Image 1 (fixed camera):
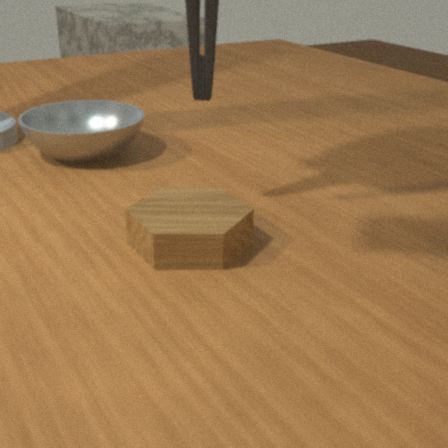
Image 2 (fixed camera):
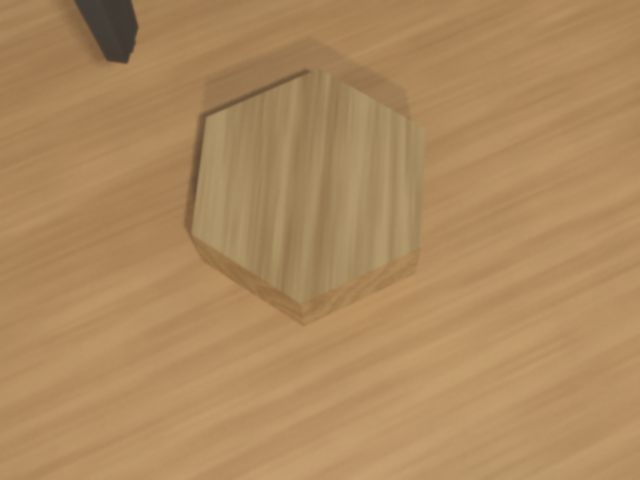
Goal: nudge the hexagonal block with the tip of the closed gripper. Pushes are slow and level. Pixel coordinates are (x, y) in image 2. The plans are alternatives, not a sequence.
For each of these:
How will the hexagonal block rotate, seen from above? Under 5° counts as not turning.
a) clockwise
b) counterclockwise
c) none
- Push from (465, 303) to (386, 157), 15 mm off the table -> b
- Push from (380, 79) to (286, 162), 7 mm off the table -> b
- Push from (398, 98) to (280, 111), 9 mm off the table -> b
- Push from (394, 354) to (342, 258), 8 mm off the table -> c
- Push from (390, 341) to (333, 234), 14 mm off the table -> c
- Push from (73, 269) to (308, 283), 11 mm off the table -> b
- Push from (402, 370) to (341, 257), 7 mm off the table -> c
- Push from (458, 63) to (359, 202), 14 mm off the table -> a
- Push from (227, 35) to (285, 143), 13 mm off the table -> c
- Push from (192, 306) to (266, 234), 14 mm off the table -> c
